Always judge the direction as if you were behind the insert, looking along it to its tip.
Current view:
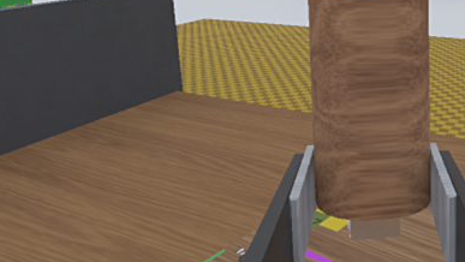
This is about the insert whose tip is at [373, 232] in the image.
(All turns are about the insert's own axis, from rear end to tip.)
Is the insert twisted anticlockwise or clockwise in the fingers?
anticlockwise
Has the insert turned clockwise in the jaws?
no
